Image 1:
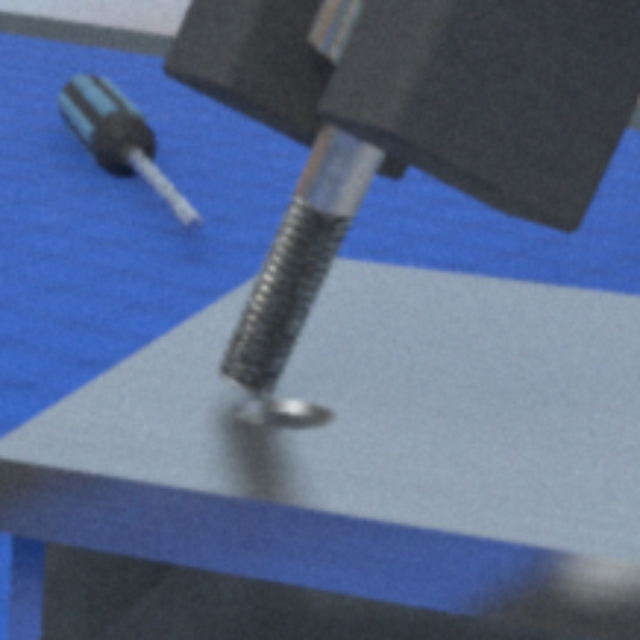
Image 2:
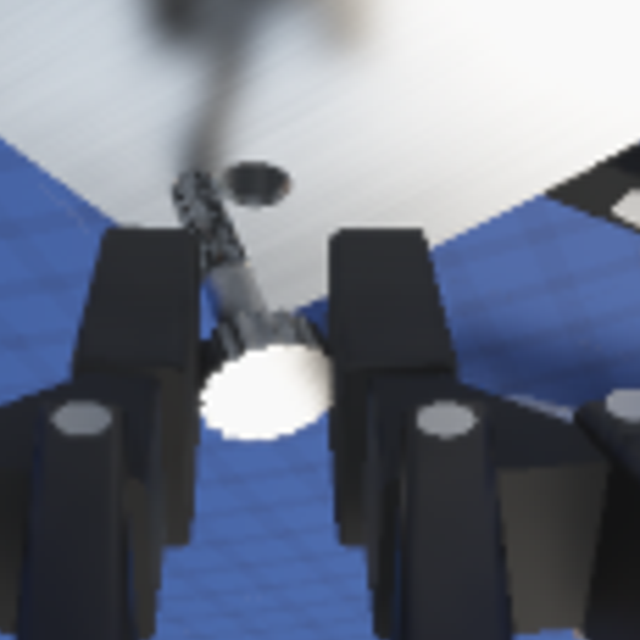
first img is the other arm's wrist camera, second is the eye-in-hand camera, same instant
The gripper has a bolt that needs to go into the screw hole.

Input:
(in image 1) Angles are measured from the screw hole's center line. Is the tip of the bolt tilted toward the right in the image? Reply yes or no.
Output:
no
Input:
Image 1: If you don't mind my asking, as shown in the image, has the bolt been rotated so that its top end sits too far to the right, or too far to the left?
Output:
Its top end sits 18° too far to the right.
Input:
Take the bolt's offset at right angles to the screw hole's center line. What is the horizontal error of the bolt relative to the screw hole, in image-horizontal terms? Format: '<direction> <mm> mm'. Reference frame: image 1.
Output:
left 4 mm
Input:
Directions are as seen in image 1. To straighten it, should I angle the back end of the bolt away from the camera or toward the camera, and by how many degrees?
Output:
Away from the camera, 6 degrees
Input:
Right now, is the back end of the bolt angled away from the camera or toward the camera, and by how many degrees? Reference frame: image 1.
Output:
Toward the camera, 6 degrees
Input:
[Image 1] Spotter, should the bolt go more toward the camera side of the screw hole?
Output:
Yes
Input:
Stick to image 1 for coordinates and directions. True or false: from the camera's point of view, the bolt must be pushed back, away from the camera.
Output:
False
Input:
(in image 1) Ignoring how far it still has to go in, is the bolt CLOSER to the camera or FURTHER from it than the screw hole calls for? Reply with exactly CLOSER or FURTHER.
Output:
FURTHER
